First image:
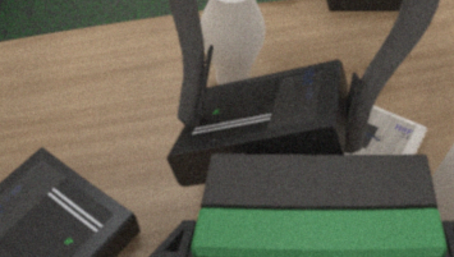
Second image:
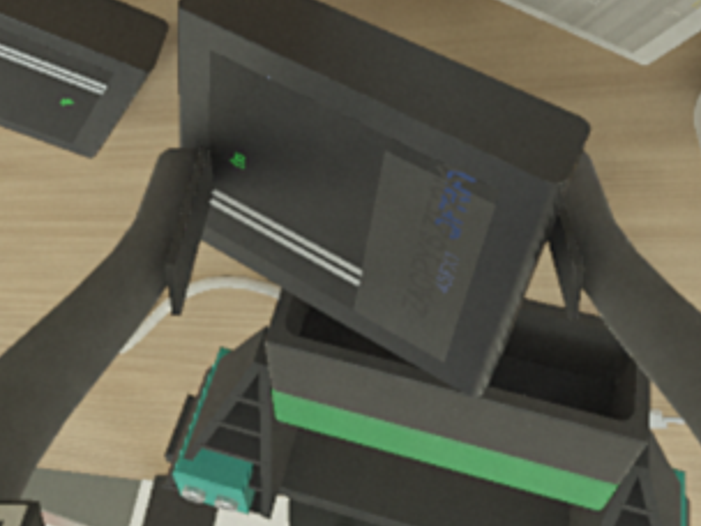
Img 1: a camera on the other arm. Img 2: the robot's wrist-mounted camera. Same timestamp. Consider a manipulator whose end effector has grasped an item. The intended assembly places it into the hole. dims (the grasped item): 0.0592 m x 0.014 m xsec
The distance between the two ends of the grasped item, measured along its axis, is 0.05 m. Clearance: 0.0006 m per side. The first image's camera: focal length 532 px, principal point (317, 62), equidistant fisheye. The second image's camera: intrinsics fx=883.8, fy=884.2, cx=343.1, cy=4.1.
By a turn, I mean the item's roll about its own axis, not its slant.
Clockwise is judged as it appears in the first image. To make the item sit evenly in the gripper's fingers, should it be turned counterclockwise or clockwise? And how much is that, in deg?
29° clockwise
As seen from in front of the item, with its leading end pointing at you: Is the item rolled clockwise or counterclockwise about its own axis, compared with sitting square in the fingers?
counterclockwise
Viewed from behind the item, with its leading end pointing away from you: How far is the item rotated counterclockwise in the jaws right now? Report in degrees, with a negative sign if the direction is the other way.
-29
